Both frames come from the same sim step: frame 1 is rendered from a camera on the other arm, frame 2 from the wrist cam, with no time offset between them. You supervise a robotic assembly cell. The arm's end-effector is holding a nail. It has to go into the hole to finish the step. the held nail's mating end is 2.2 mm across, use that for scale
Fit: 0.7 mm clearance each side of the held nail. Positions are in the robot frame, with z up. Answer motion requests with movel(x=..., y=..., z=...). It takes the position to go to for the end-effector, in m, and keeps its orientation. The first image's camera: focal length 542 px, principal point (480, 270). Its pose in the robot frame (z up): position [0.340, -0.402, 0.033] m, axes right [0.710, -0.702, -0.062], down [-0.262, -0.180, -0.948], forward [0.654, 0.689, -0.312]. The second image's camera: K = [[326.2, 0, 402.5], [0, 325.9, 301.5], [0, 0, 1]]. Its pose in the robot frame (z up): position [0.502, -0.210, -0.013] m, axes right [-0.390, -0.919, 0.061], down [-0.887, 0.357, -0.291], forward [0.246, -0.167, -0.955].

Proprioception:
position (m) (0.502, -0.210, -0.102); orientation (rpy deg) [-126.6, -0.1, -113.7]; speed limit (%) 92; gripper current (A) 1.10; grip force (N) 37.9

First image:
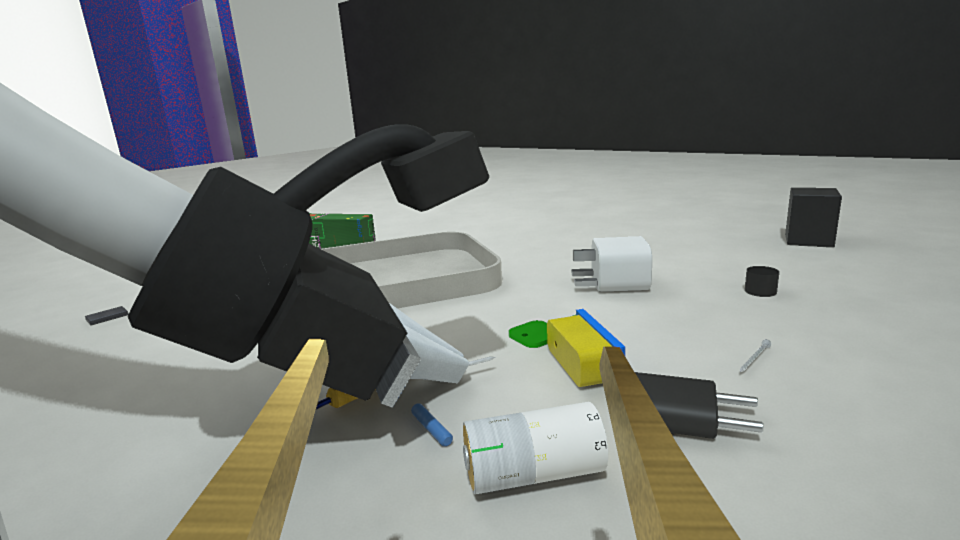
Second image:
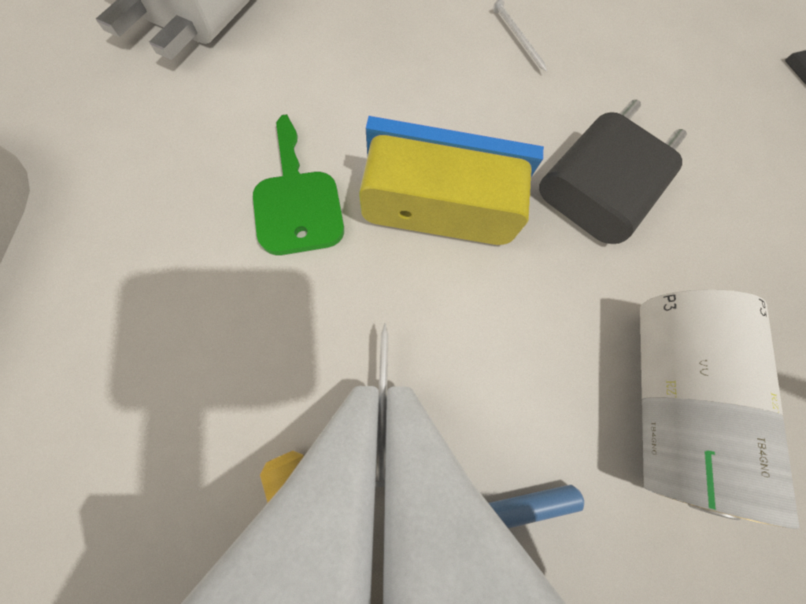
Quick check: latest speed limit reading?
92%
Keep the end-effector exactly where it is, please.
movel(x=0.502, y=-0.210, z=-0.102)
